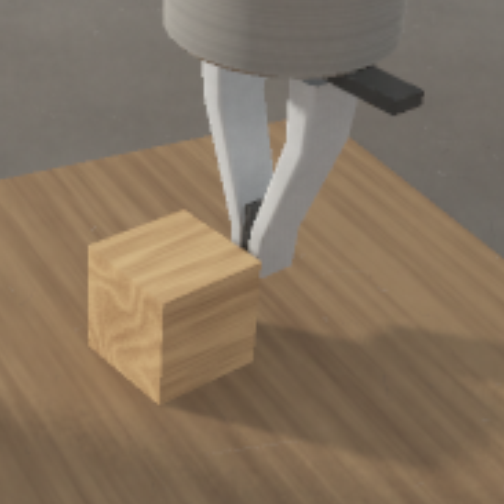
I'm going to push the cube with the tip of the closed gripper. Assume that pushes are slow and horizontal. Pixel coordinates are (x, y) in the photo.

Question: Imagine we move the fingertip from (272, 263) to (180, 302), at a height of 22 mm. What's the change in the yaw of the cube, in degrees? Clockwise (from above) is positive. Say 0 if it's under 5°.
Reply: 0
